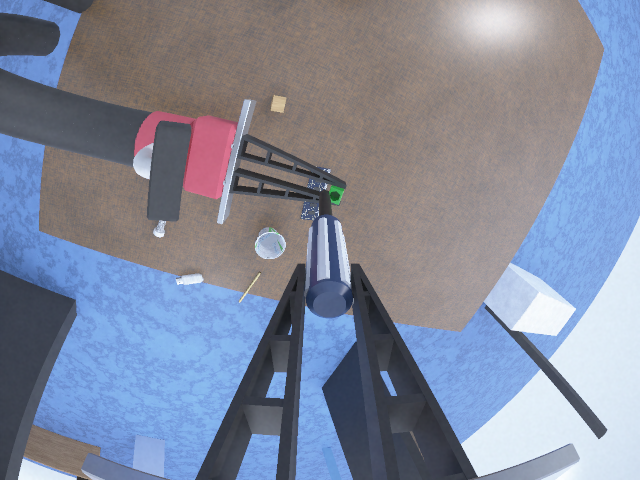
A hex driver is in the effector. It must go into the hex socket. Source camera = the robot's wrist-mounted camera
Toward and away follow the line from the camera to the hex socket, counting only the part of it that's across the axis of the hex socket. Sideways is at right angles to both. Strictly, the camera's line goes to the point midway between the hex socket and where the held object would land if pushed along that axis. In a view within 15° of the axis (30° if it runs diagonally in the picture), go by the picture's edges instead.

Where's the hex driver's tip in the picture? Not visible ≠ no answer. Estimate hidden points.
(324, 194)
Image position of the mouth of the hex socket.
(334, 196)
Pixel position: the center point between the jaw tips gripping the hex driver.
(328, 276)
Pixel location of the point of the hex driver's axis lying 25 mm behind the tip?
(325, 203)
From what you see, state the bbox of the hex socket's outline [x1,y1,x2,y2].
[329, 191, 340, 201]
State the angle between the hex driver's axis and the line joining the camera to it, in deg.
17°
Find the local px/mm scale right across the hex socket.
1.2
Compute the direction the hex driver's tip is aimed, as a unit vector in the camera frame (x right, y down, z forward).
[0.00, -0.43, 0.90]
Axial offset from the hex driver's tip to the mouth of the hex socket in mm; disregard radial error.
Hard to tell from this far: probably 0 to 13 mm. A closer look would help.
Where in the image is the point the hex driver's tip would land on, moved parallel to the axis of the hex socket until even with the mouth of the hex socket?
(325, 192)
